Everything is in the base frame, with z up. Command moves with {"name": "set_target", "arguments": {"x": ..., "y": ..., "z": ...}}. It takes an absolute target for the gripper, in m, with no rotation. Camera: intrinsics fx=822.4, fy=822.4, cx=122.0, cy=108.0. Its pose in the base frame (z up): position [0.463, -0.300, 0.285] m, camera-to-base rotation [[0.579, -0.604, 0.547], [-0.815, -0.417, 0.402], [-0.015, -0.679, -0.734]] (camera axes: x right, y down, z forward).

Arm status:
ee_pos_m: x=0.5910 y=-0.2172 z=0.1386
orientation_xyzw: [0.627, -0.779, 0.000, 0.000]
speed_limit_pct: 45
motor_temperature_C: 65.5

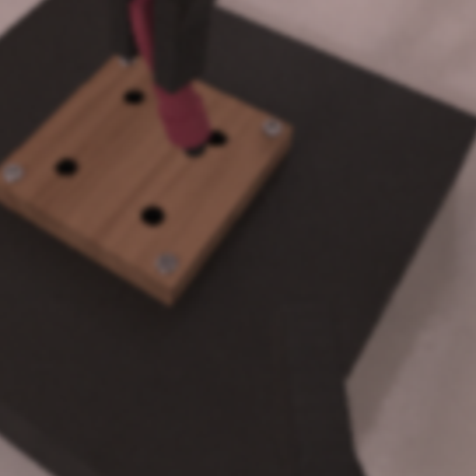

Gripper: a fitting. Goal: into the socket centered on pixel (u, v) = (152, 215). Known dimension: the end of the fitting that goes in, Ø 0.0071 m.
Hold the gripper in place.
{"name": "set_target", "arguments": {"x": 0.5910, "y": -0.2172, "z": 0.1386}}
